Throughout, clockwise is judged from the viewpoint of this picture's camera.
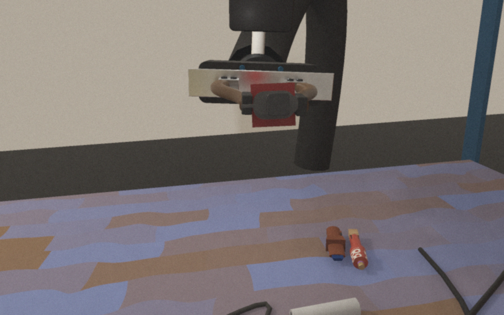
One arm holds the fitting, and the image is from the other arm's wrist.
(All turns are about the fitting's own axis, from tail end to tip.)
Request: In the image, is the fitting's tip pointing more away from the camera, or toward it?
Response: toward

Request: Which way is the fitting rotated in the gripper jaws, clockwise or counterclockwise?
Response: counterclockwise
